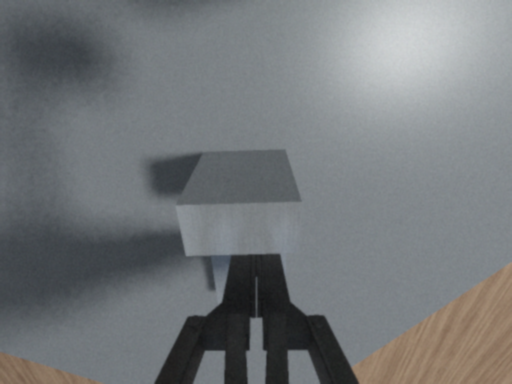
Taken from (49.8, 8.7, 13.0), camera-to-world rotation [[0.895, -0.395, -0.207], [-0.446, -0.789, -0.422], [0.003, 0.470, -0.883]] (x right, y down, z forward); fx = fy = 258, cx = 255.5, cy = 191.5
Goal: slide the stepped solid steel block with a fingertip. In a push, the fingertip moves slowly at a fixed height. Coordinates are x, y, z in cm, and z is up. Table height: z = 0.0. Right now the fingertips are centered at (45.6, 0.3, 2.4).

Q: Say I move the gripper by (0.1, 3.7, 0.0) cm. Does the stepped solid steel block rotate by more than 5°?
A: No

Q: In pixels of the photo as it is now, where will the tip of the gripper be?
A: (223, 199)

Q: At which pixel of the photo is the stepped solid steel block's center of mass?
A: (247, 229)

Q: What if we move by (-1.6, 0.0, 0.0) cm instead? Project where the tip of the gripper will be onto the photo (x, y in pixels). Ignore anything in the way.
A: (229, 264)

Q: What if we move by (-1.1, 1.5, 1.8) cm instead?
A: (219, 267)

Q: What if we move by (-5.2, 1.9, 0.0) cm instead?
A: (154, 263)

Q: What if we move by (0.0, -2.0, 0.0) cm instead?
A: (271, 278)

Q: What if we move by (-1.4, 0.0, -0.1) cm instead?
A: (232, 262)
